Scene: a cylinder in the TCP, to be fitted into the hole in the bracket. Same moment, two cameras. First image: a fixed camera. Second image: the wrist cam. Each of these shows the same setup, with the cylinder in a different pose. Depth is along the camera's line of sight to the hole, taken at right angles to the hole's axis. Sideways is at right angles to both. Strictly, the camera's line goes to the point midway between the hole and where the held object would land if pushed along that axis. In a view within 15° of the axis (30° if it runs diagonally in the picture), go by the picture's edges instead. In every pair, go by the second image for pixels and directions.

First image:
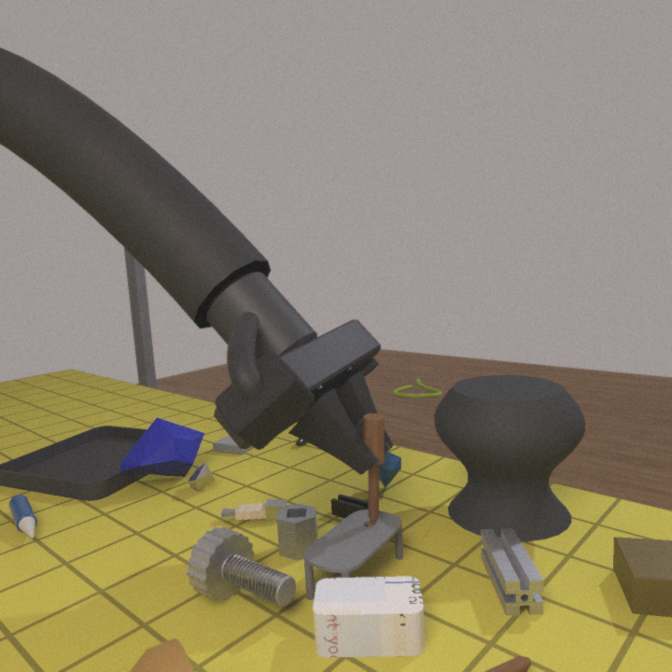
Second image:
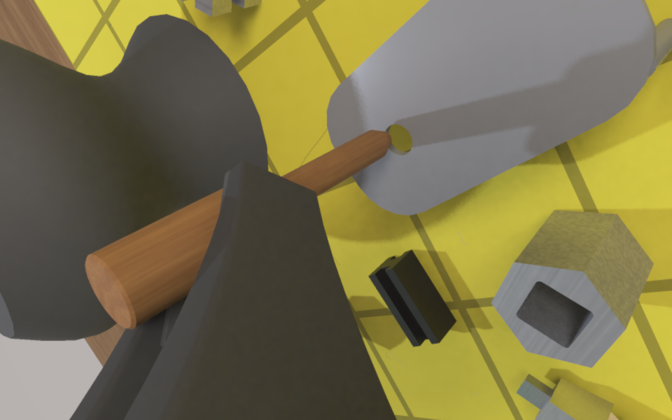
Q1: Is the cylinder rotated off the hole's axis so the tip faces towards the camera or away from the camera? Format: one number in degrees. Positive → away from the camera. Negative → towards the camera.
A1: -1
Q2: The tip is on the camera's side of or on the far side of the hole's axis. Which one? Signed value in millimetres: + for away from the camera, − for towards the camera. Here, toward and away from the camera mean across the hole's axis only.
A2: 2.3
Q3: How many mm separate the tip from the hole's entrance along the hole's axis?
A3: 0.7 mm

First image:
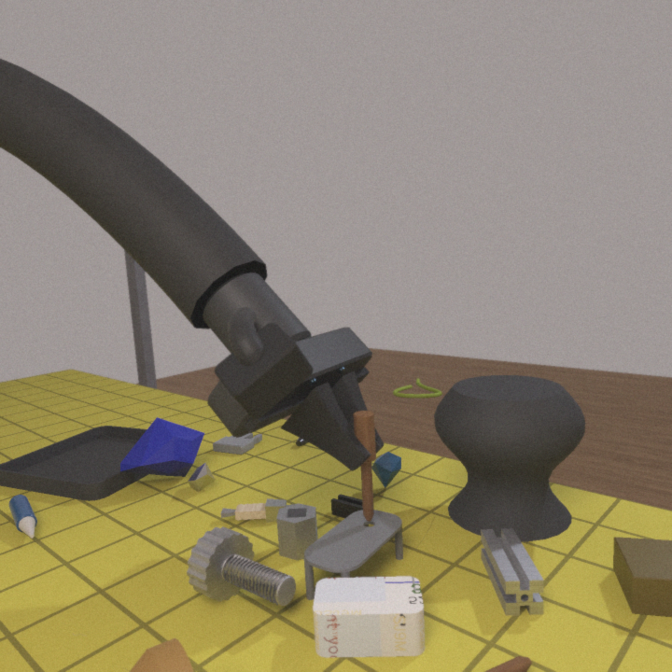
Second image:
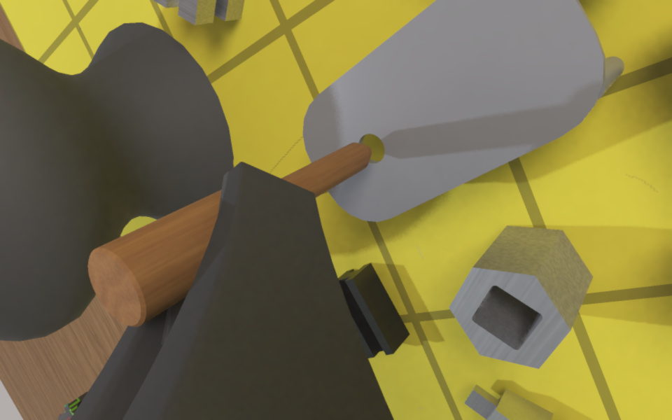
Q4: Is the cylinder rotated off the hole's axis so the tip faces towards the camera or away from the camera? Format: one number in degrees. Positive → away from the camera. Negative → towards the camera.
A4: 0
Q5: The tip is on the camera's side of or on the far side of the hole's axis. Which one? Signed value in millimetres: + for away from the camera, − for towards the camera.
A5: -0.1
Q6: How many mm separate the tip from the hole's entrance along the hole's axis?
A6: 2.8 mm

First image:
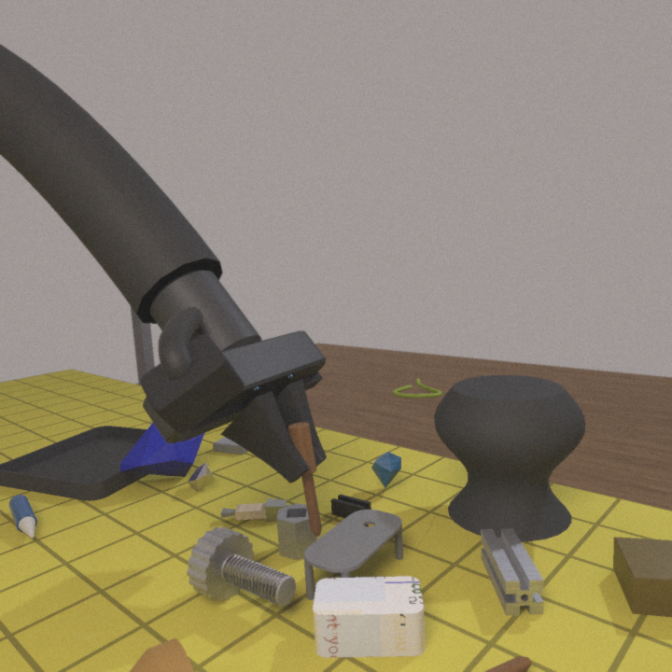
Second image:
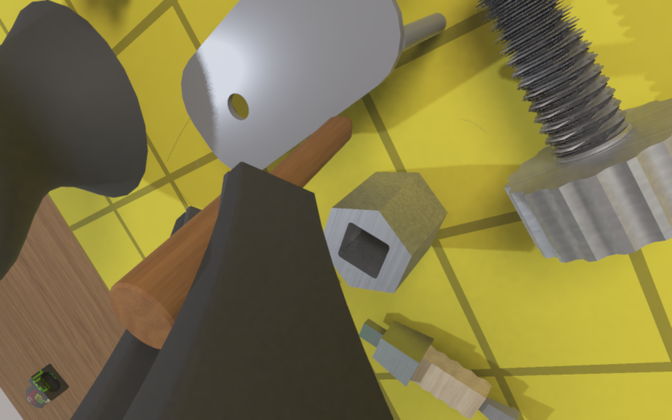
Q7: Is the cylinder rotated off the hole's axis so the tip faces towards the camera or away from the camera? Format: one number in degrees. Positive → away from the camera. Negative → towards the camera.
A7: 1
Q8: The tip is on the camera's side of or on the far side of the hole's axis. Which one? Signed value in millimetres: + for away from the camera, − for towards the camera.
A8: -30.5
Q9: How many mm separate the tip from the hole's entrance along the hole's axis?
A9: 0.4 mm

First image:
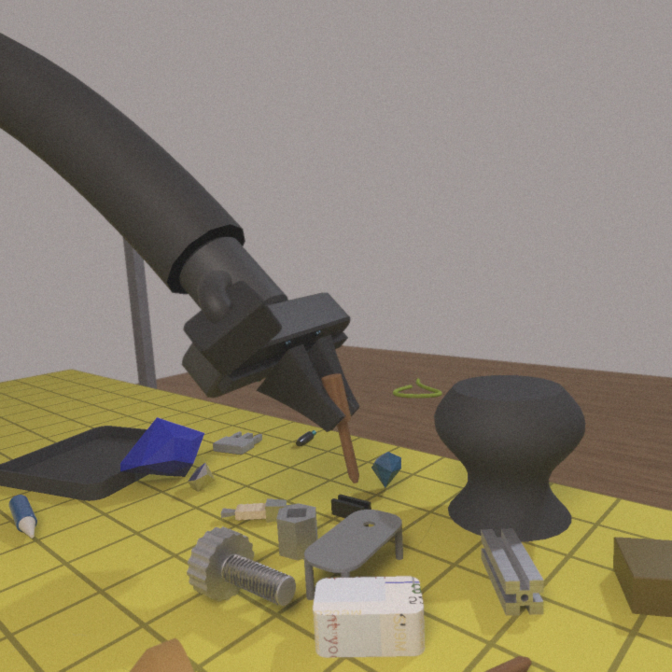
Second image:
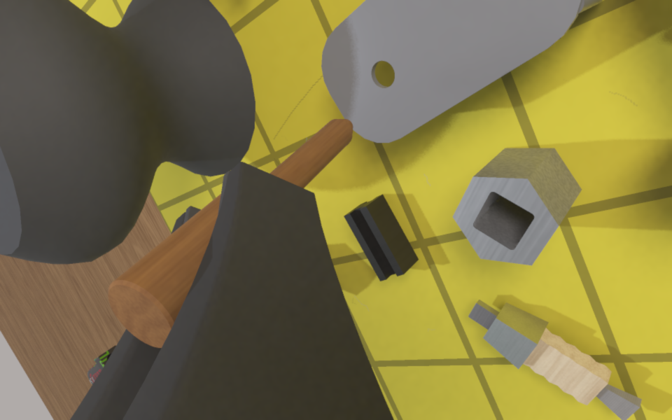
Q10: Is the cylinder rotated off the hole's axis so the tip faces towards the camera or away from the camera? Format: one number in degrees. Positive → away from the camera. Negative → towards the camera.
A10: 4
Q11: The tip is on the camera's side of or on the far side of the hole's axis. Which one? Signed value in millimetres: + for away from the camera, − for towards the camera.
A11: -1.8
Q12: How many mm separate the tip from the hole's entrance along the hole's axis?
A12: 26.4 mm

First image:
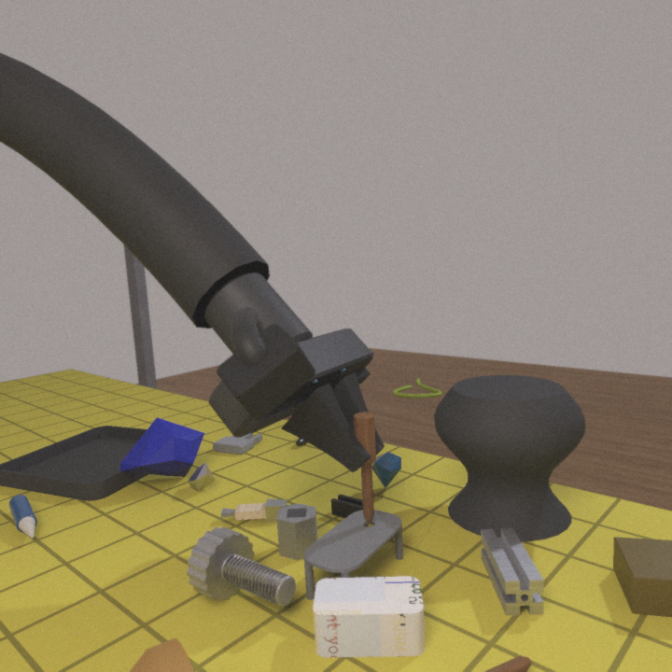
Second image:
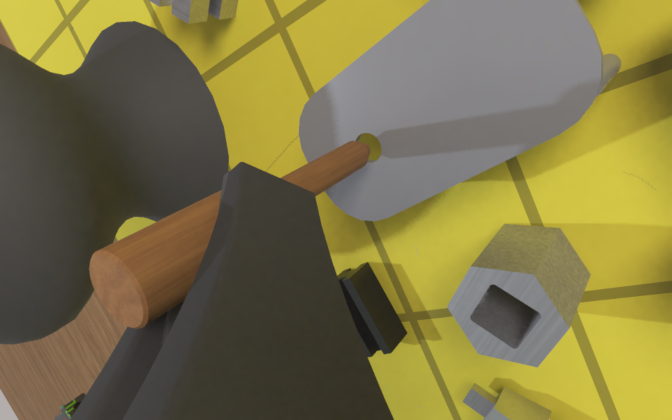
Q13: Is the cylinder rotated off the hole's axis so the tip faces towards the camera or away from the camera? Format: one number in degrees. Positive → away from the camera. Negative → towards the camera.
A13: 0
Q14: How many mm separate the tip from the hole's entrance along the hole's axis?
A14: 1.7 mm
